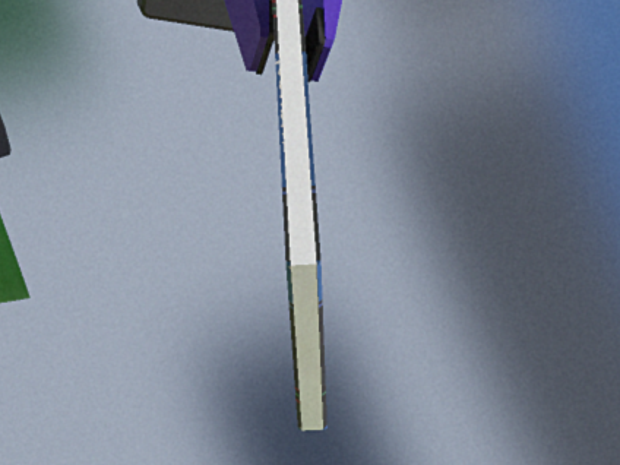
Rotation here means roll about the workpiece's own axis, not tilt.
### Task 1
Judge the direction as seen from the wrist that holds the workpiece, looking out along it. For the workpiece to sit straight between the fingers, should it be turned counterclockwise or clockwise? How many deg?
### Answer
17 deg counterclockwise

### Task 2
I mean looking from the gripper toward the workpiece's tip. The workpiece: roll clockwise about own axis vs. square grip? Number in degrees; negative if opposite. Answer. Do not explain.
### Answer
17

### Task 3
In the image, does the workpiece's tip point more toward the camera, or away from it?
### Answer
toward

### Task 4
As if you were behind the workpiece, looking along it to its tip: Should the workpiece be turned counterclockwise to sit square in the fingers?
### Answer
yes
